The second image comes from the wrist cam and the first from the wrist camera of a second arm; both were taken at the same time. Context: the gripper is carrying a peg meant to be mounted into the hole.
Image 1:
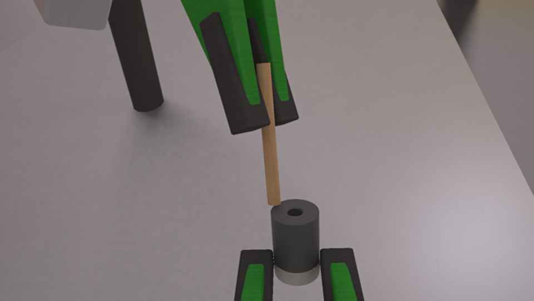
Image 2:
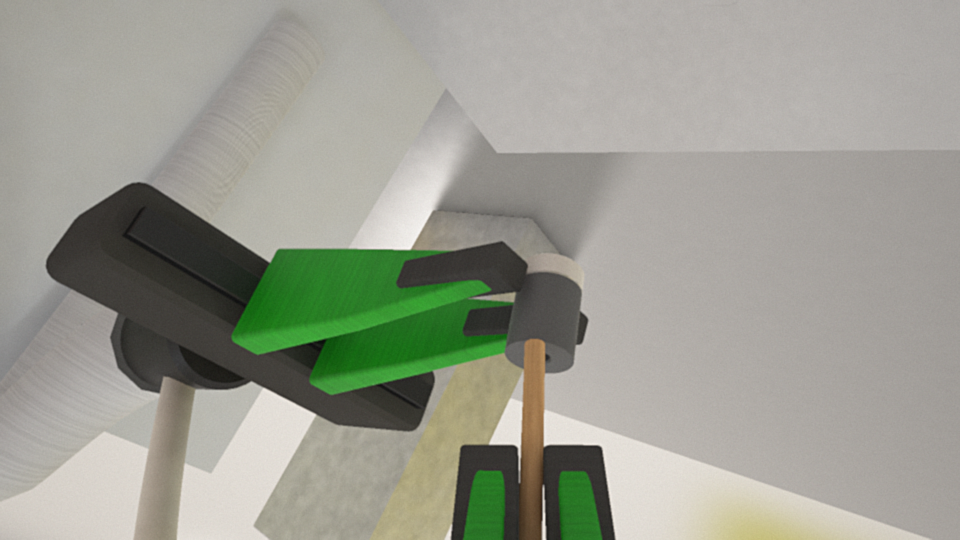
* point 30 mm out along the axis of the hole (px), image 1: [291, 122]
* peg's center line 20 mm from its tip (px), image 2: [532, 429]
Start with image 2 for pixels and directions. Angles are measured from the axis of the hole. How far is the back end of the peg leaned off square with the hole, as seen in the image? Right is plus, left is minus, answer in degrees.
6°
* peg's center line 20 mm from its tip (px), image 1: [269, 144]
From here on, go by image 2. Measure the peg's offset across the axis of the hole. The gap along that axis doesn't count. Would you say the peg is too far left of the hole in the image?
Yes
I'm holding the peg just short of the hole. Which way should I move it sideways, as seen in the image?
Right.
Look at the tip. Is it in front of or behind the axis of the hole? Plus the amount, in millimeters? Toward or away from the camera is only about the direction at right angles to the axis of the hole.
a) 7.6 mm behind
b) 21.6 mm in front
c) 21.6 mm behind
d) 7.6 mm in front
d
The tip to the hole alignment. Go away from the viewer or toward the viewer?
away
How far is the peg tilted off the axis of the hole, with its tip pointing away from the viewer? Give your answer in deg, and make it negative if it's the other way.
7
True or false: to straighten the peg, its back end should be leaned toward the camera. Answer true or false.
false
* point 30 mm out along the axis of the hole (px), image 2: [518, 491]
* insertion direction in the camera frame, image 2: [0.19, -0.81, 0.55]
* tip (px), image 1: [274, 203]
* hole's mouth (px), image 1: [294, 211]
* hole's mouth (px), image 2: [538, 357]
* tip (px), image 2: [534, 344]
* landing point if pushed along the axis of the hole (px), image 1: [274, 205]
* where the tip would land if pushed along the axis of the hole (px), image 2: [535, 341]
